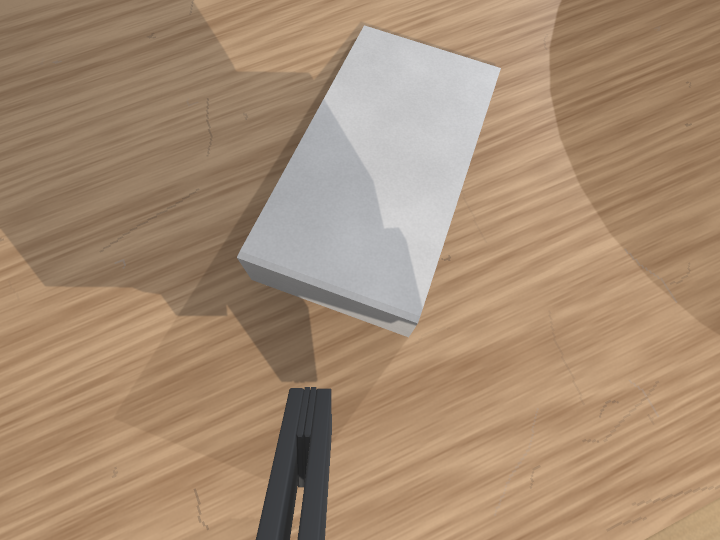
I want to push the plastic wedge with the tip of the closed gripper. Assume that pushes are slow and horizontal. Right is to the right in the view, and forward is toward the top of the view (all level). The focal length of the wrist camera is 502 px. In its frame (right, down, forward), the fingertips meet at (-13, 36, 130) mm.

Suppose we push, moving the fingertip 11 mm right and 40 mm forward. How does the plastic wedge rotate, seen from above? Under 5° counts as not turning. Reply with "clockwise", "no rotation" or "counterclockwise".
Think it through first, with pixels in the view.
The push goes from (311, 410) to (353, 263).
In the view, it goes mostly up.
The center of mass is at (372, 191). Projected to the push's height, it's at (373, 180).
The push's line passes through the center of mass.
Pushing up, through the center of mass, slides it with almost no turn.
Answer: no rotation
